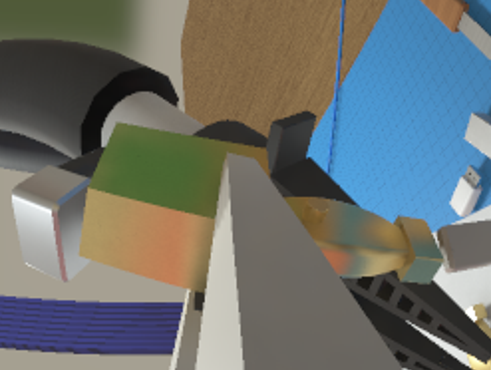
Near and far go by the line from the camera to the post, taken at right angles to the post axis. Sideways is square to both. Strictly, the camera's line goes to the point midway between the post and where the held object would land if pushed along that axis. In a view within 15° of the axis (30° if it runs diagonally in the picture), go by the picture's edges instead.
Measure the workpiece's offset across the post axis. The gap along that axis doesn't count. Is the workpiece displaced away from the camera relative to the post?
Yes

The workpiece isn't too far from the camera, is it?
Yes, it is.

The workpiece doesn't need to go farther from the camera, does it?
No, it doesn't.

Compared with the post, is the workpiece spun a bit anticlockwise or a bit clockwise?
anticlockwise

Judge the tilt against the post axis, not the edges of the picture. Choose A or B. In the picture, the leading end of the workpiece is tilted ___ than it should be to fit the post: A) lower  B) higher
A

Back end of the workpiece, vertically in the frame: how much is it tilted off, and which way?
13°, up

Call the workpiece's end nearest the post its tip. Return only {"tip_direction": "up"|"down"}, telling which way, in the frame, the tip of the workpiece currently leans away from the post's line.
{"tip_direction": "down"}

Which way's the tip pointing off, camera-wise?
Toward the camera.

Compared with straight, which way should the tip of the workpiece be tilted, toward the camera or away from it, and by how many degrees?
Away from the camera, 3°

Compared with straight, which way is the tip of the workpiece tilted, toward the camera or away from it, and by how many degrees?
Toward the camera, 3°
